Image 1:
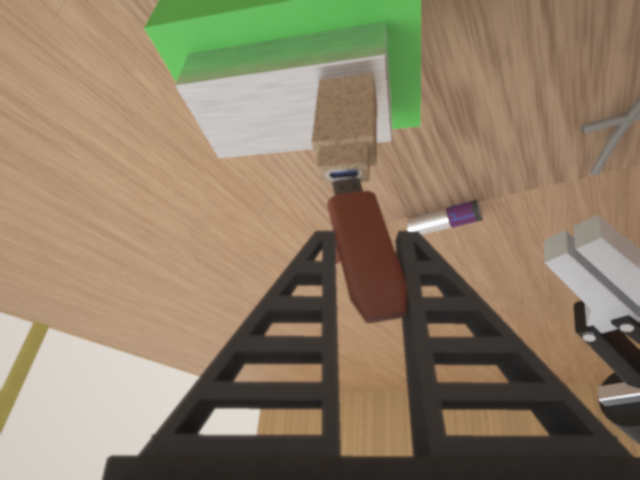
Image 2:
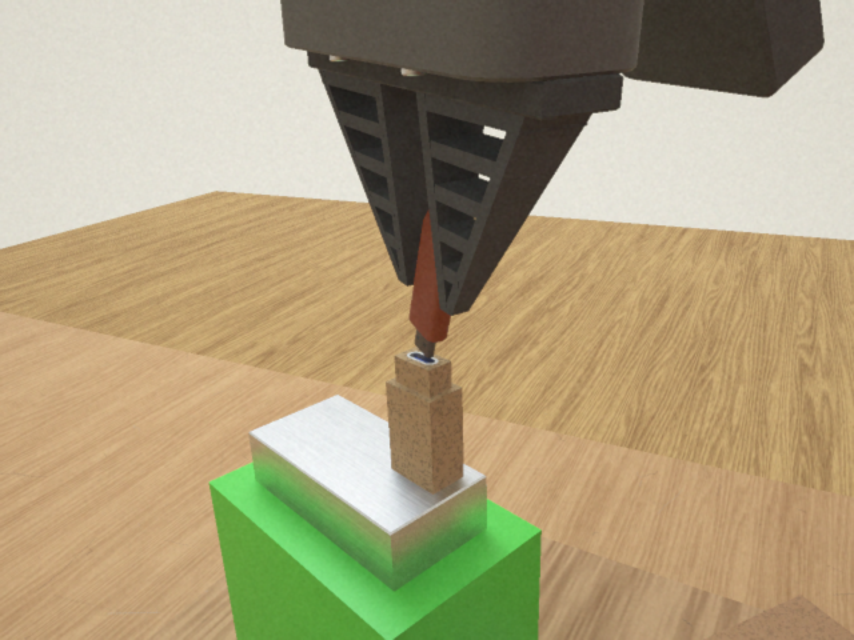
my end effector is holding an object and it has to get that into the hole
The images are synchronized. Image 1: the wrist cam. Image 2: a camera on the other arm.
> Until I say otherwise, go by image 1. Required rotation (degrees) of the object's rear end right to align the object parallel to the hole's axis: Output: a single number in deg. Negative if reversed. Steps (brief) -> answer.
Tip at (345, 181)
30 mm back along its center line: (371, 270)
If it were straight, that would be at (340, 275)
The difference has a component of 31.3 px right
At about 4.12 px/mm, that's 31.3 / 4.12 = 7.6 mm
Its rear end leans asin(7.6 / 30) = 15° that way, so its tip points left
Final answer: -15
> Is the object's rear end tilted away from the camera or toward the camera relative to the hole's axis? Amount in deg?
Toward, 3°
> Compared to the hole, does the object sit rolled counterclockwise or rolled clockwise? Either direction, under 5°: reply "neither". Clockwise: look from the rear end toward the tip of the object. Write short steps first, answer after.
Across its tip, its midline runs from (331, 182) to (359, 179)
Matched to the hole, that would run from (331, 185) to (359, 177)
So it's rolled about 12° clockwise
Final answer: Clockwise
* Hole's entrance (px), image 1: (343, 174)
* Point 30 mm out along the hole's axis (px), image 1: (338, 266)
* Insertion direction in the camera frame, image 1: [0.08, -0.85, 0.52]
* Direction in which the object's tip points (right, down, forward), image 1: [-0.18, -0.81, 0.56]
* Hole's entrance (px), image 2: (422, 358)
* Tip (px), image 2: (423, 350)
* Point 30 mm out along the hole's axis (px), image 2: (417, 251)
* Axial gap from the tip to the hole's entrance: 2.6 mm
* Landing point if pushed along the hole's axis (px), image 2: (424, 358)
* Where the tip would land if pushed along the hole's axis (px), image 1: (345, 174)
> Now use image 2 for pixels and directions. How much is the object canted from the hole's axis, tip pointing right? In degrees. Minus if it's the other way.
-10
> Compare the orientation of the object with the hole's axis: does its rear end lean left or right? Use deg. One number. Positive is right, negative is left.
10
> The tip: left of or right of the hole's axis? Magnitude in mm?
Right, 0.4 mm
